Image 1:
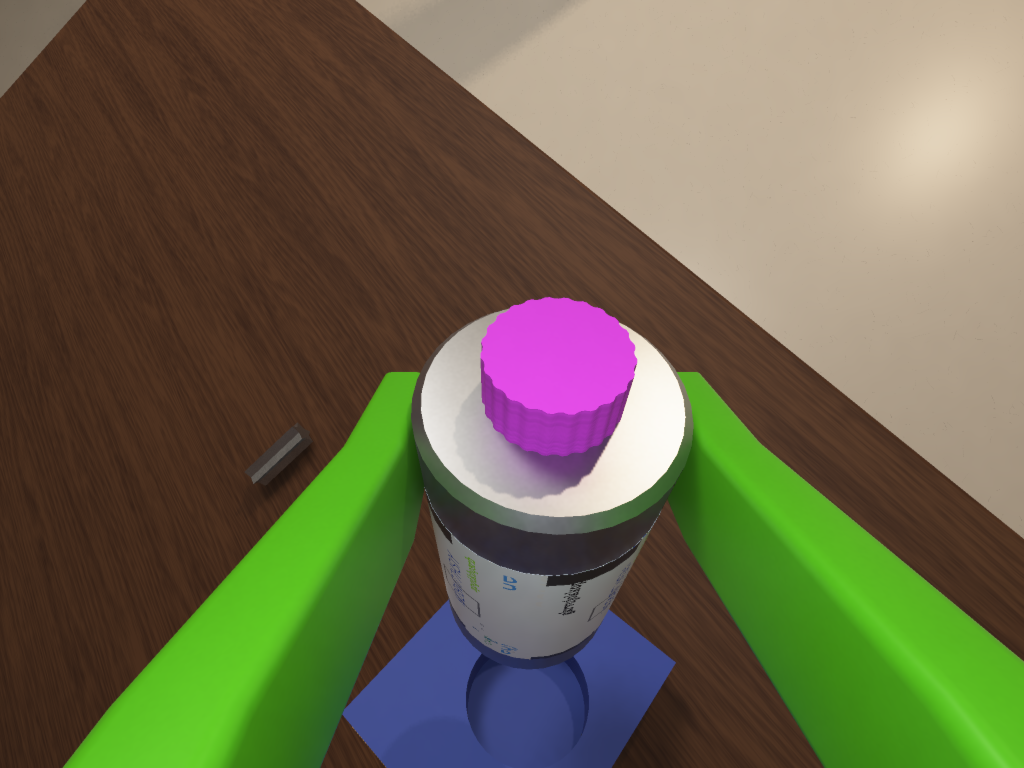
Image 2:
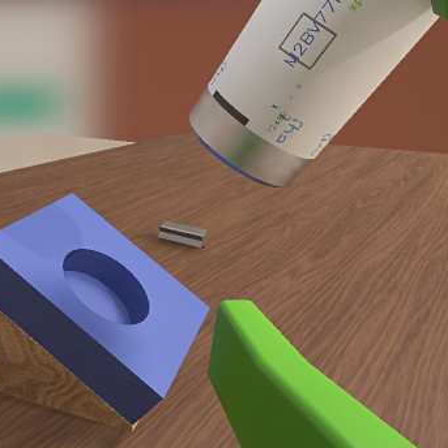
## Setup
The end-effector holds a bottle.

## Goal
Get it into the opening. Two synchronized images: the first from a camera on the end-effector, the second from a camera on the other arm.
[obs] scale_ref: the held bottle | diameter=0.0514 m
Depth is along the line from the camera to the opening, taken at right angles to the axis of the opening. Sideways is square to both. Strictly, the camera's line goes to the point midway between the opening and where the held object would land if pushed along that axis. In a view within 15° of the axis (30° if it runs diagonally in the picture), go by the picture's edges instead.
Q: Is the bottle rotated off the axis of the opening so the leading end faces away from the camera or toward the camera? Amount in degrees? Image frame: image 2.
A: away, 3°
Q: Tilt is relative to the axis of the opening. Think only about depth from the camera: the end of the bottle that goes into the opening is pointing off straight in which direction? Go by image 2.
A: Away from the camera
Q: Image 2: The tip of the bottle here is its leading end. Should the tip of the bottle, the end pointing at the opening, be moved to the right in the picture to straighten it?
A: No
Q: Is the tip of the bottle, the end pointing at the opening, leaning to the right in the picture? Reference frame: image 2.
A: Yes
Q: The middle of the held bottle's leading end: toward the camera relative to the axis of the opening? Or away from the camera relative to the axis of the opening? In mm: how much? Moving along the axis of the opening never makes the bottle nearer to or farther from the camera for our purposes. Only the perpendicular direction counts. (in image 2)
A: away, 9.2 mm
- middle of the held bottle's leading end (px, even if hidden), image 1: (527, 583)
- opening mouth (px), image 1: (527, 695)
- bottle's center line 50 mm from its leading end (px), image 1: (536, 516)
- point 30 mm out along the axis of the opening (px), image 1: (529, 674)
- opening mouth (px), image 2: (107, 285)
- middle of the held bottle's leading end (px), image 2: (238, 151)
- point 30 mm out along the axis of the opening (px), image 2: (140, 243)
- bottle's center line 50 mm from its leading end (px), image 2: (329, 30)
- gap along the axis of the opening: 86.7 mm
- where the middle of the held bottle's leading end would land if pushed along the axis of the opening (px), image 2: (125, 287)
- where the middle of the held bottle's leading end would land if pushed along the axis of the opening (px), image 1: (521, 665)
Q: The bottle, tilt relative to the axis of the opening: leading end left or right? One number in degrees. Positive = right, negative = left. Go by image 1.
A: -1
